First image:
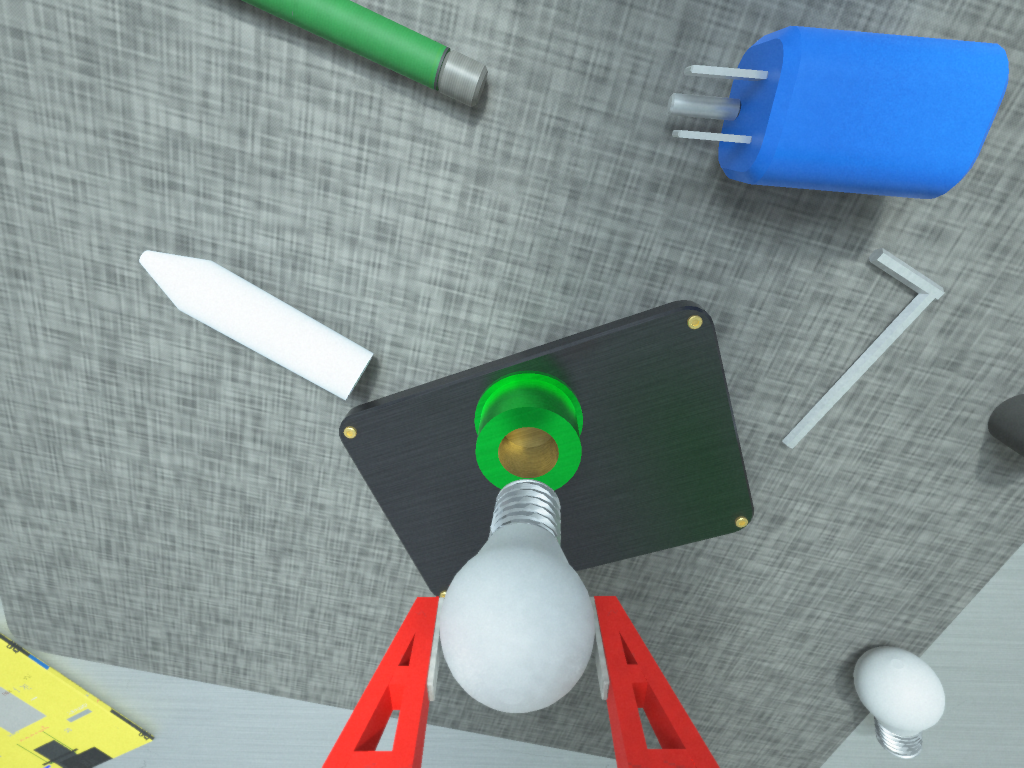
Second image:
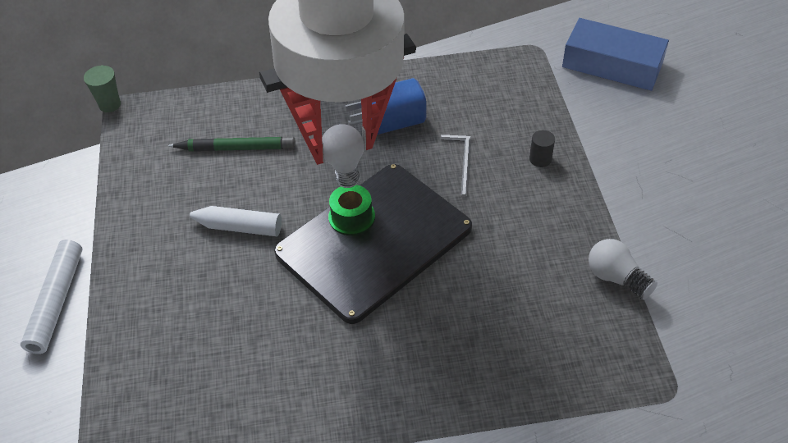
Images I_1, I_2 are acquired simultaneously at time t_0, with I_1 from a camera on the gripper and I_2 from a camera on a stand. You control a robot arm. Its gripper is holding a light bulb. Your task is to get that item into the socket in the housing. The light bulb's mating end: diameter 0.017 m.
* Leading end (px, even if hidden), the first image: [528, 504]
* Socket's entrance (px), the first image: [528, 453]
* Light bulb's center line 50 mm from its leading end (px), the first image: [510, 692]
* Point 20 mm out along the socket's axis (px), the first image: [528, 496]
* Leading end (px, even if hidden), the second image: [348, 179]
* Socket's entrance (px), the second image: [350, 200]
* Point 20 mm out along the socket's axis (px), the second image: [348, 182]
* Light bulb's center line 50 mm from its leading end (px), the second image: [339, 131]
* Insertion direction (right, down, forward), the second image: [0.03, 0.63, 0.78]
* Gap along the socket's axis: 23 mm
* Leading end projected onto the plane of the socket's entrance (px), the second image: [350, 200]
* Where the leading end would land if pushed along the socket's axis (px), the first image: [528, 453]

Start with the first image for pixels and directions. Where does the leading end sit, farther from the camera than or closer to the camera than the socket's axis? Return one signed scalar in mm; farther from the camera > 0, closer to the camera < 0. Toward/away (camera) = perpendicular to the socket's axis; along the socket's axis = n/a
0

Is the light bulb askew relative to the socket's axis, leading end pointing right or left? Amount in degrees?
Right, 3.1°

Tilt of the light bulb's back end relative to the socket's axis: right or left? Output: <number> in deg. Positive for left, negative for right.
3.1
